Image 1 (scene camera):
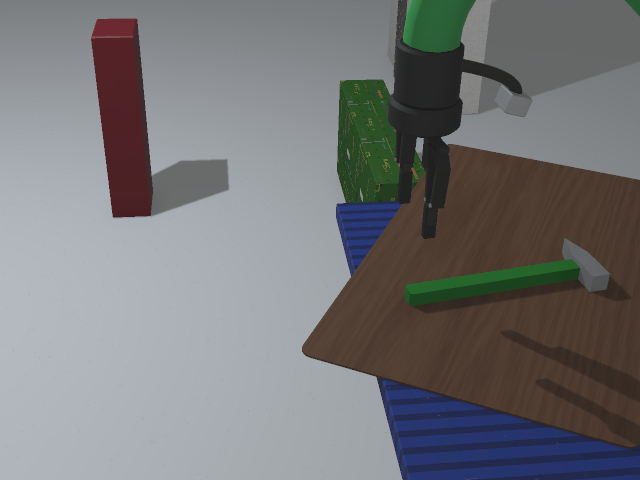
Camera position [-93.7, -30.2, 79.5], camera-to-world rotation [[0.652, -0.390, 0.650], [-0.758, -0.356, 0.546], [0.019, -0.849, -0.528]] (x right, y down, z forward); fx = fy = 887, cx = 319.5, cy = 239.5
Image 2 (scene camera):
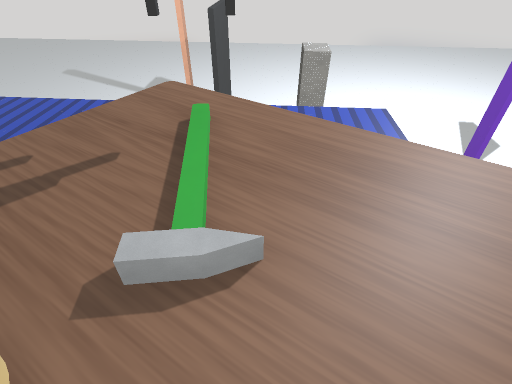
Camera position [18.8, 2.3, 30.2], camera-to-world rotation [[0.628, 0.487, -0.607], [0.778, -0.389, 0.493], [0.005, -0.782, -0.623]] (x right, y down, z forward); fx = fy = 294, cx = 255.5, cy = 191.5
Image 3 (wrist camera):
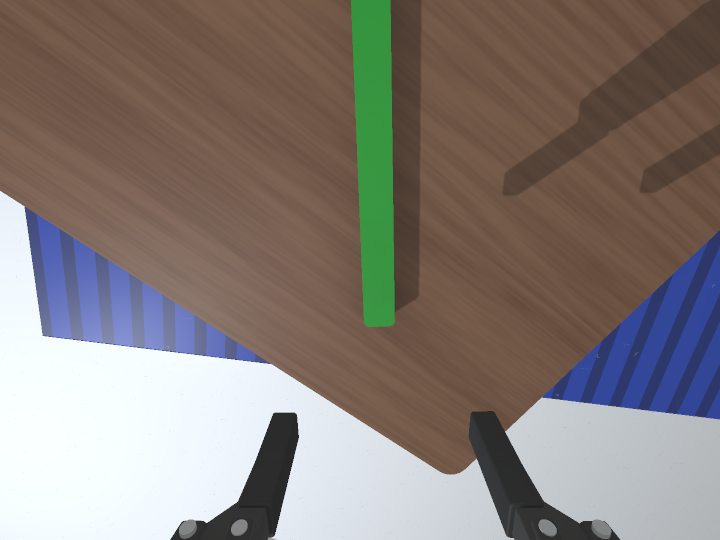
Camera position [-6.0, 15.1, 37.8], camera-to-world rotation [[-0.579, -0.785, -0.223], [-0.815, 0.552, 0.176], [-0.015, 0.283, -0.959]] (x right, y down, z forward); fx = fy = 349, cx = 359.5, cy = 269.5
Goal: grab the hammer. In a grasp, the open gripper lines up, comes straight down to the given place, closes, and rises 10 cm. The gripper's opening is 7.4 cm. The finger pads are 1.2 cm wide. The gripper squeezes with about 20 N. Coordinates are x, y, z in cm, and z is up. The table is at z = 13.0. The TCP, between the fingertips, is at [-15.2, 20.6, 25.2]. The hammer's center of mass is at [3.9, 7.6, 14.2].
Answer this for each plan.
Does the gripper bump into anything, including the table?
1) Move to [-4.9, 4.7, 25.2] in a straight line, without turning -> No
